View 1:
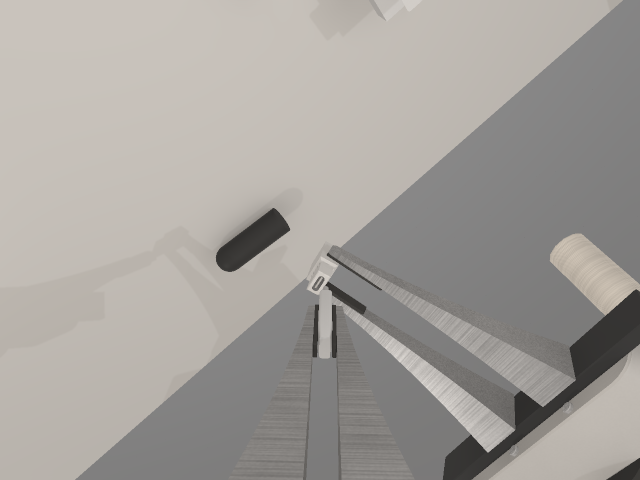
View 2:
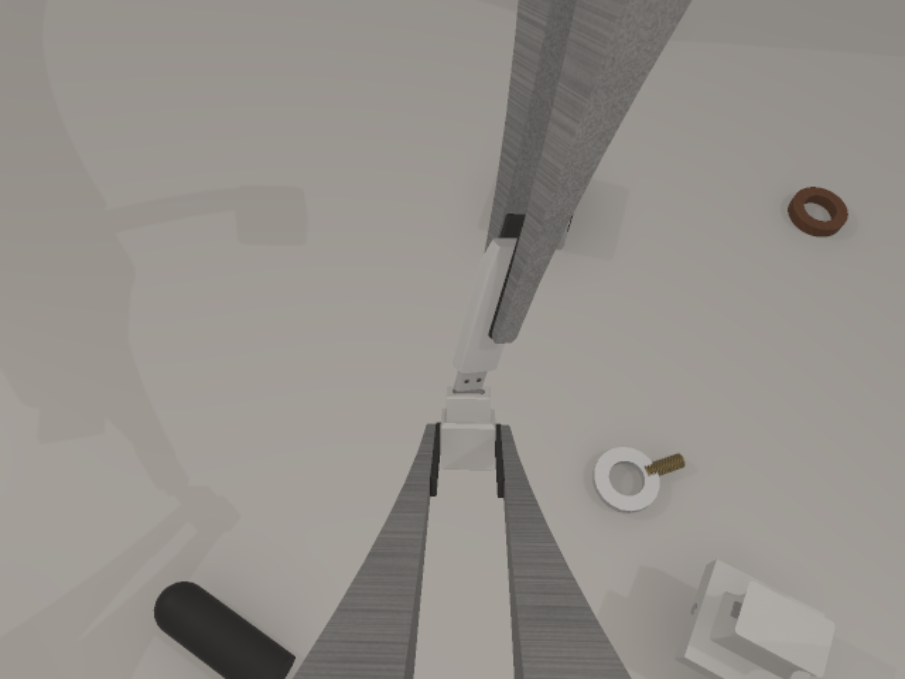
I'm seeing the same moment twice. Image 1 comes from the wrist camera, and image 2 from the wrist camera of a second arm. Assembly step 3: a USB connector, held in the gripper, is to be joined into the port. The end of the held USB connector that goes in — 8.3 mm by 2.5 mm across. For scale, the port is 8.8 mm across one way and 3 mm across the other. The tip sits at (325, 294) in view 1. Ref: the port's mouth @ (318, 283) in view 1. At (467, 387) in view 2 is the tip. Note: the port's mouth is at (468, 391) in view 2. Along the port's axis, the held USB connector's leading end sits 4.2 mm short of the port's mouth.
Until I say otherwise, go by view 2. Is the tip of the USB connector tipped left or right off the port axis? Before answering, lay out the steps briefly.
Tip at (467, 387)
30 mm back along its center line: (497, 289)
If it were straight, that would be at (469, 282)
The difference has a component of 27.8 px right
At about 4.19 px/mm, that's 27.8 / 4.19 = 6.6 mm
Its back end leans asin(6.6 / 30) = 13° that way, so its tip points left
Answer: left
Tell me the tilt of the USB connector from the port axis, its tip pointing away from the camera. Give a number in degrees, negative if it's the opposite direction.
4
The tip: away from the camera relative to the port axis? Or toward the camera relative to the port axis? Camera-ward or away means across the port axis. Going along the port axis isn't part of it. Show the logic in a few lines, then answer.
View 2: tip at (467, 387), port at (468, 391)
View 1: tip at (325, 294), port at (318, 283)
Let g be the gap along the axis, d the offset away from view 2's camera, and s the offset to the right in view 2
s ≈ -0.2 mm
In view 2 it looks 1.0 mm out along the axis: 0.84 g + 0.55 d = 1.0
In view 1 it looks 4.5 mm across the axis (right is positive): -0.98 d + 0.21 s = 4.5
Solving: g = 4.2 mm, d = -4.6 mm
Answer: toward
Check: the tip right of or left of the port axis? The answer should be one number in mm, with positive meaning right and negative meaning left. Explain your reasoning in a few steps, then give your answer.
Tip at (467, 387), port at (468, 391)
Gap along the axis ≈ 4.2 mm
Pushed straight in, it lands at (467, 401)
Its miss has a component of 0.9 px left
Scale that way ≈ 3.75 px/mm
Offset = 0.9 / 3.75 = 0.2 mm
Answer: -0.2
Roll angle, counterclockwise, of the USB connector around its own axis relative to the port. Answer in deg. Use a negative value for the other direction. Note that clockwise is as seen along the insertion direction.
28
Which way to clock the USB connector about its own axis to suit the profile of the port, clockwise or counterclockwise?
clockwise
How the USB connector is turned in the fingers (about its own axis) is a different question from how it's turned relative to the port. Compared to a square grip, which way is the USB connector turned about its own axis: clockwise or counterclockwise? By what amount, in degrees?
0°
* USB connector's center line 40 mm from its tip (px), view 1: (324, 343)
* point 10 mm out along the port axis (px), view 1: (313, 296)
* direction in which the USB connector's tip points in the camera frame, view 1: [0.02, -0.34, 0.94]
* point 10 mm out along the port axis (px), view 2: (469, 359)
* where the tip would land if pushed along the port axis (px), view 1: (327, 289)
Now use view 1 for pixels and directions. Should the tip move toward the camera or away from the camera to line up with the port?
toward
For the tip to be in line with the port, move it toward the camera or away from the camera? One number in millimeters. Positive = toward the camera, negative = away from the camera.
1.3
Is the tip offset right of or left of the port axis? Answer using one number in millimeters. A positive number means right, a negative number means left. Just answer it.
4.5
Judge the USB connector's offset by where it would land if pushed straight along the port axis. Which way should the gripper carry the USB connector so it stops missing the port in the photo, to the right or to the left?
It should carry it to the left.
